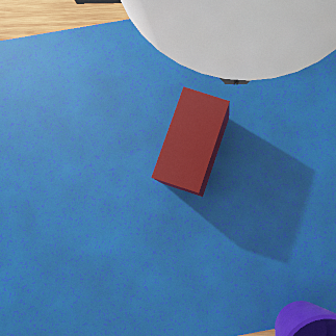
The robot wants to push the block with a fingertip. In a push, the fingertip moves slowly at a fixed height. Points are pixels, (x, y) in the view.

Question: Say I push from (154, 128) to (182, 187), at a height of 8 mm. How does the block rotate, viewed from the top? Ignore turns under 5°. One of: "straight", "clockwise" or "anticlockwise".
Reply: anticlockwise
